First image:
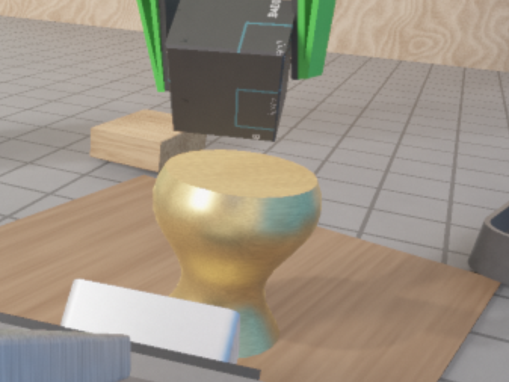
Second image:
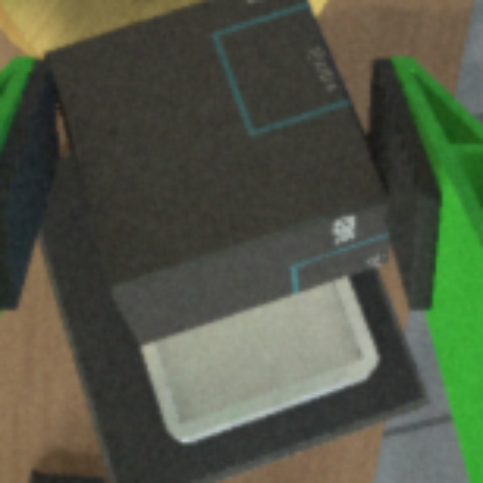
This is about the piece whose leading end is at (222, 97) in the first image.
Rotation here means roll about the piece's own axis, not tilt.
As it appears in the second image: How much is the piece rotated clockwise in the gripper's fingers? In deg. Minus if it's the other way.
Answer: -18
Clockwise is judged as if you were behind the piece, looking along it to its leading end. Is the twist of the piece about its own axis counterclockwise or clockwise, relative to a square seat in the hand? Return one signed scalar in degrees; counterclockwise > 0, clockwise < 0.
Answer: 18
